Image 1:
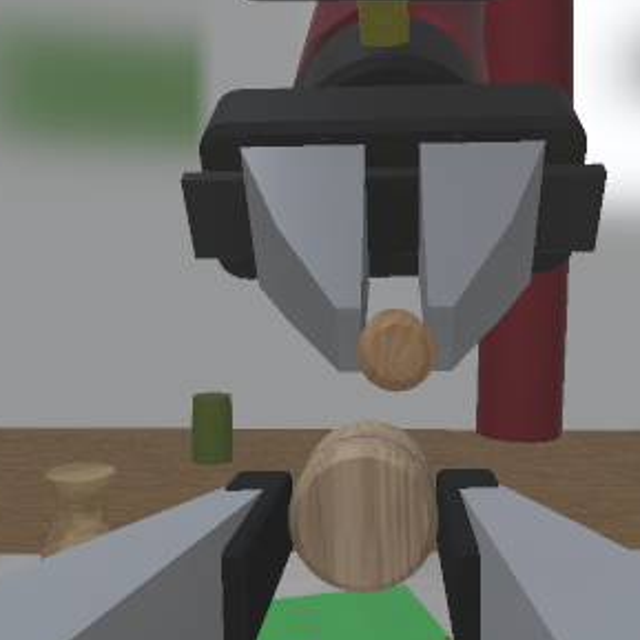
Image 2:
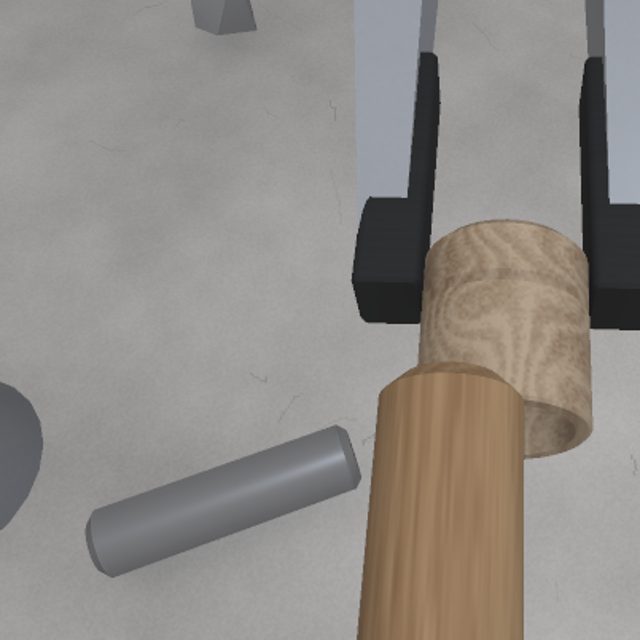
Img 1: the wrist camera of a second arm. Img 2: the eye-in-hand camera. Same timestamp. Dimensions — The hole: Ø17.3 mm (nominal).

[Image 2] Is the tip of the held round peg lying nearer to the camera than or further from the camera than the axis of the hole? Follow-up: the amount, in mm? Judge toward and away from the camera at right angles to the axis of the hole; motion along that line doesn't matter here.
nearer, 21.5 mm
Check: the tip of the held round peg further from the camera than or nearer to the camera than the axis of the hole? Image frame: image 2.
nearer
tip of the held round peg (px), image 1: (396, 353)
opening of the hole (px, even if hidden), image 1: (368, 482)
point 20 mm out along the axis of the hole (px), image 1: (371, 458)
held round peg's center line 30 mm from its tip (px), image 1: (395, 342)
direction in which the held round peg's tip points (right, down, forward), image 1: [-0.02, 0.06, -1.00]
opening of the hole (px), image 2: (502, 431)
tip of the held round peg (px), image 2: (452, 383)
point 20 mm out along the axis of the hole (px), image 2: (498, 610)
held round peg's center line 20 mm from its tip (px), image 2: (442, 601)
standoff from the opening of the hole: 3.2 mm
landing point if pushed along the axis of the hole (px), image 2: (454, 352)
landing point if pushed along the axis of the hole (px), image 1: (396, 354)
